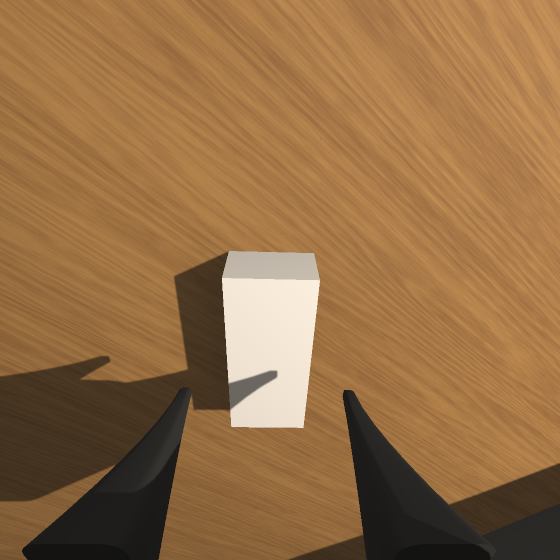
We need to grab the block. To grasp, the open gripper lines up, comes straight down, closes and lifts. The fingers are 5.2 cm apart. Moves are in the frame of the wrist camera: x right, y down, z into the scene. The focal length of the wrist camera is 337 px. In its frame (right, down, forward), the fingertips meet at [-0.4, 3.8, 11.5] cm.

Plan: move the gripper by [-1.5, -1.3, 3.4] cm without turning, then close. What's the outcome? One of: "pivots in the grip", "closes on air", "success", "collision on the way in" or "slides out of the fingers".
collision on the way in

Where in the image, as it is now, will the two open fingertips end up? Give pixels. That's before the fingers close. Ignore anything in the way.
[177, 336] and [295, 338]
